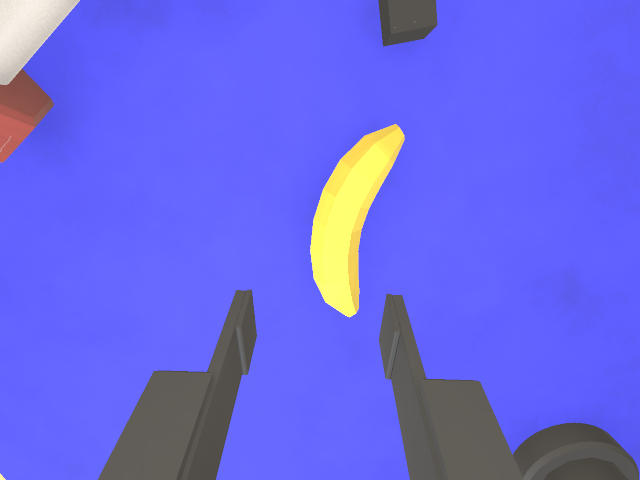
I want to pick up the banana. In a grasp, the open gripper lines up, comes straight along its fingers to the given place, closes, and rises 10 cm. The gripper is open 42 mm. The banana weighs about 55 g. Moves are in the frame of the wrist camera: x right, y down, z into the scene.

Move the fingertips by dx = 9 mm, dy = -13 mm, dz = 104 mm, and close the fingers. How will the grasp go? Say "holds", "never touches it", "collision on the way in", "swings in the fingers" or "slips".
holds

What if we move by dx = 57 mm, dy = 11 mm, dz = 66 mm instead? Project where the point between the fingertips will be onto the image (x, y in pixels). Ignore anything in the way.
(426, 308)

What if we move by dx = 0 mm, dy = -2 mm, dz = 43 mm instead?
(318, 288)

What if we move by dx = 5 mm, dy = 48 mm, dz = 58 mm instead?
(329, 384)

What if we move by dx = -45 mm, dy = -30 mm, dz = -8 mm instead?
(171, 221)

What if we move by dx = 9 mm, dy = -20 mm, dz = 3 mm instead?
(343, 253)

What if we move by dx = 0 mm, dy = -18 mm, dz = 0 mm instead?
(318, 259)

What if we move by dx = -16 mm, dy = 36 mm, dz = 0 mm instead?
(270, 424)

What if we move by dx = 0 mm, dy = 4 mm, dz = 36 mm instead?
(318, 305)
